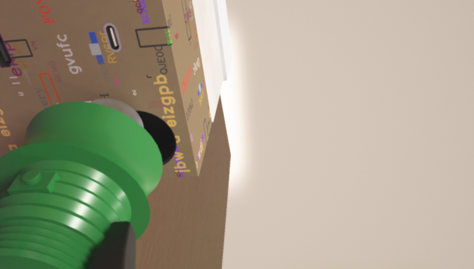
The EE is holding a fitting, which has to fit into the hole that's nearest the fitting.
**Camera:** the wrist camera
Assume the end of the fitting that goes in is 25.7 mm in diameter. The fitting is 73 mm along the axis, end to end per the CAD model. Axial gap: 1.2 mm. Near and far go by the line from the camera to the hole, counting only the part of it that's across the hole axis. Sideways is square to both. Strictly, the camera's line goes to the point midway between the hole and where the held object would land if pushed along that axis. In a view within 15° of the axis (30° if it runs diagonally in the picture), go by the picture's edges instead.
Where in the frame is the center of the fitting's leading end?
[113, 123]
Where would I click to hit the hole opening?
[142, 141]
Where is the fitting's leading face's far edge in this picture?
[102, 143]
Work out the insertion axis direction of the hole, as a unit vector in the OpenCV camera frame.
[0.07, -0.53, 0.84]
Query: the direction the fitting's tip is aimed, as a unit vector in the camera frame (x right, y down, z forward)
[0.02, -0.59, 0.81]
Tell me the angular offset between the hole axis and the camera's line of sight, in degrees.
38
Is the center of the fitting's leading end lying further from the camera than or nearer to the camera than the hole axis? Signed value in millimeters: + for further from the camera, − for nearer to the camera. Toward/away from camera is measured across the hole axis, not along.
-1.4
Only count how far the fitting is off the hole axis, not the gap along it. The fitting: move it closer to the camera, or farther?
Farther
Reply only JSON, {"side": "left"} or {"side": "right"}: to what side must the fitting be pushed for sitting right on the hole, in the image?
{"side": "right"}
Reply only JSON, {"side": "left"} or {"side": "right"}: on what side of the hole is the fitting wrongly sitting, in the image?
{"side": "left"}
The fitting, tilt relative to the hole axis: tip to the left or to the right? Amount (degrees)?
5° left
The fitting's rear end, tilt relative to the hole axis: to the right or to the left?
Right
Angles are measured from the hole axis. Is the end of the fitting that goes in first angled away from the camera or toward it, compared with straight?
toward
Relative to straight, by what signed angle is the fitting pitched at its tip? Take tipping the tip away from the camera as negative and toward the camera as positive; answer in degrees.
+2°
